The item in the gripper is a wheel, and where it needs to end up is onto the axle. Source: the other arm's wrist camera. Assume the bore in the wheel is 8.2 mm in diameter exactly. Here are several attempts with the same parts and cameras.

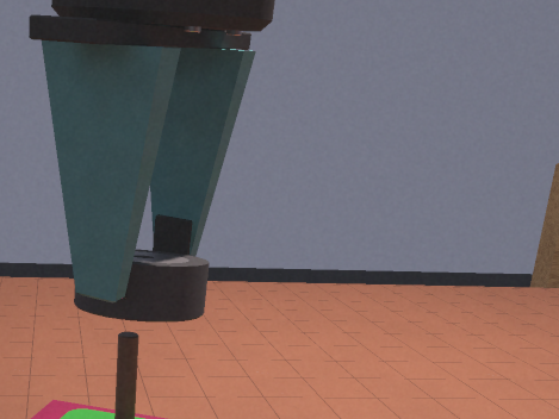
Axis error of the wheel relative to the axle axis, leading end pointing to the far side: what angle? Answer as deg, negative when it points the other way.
-4

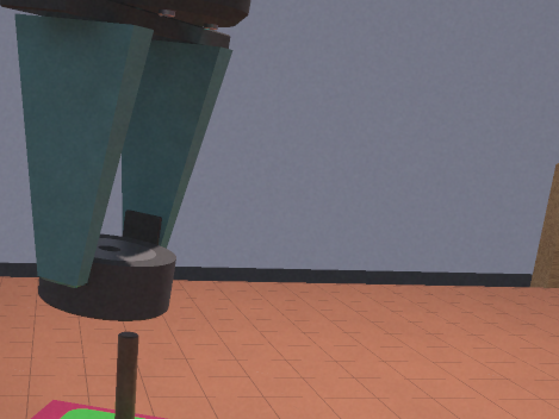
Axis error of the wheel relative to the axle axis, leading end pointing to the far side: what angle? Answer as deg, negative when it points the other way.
3

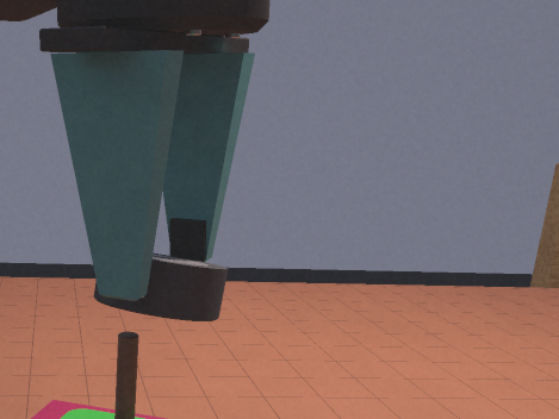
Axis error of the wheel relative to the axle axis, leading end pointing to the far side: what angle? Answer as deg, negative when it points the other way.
-7

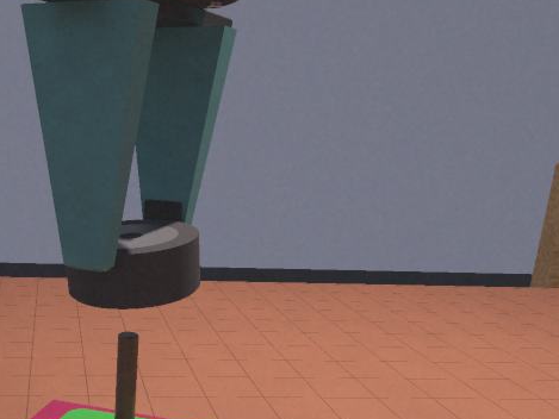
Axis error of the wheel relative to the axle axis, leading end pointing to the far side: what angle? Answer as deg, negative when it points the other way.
5

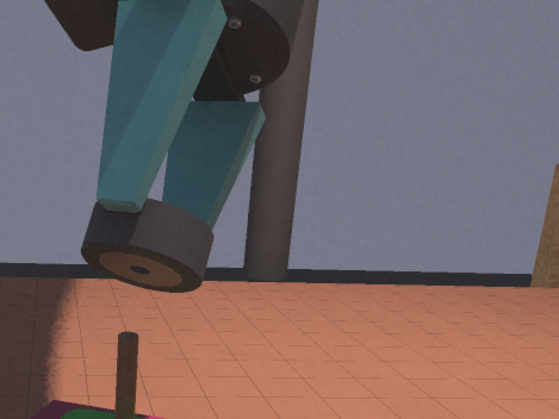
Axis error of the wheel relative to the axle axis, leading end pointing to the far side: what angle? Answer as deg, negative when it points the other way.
-29
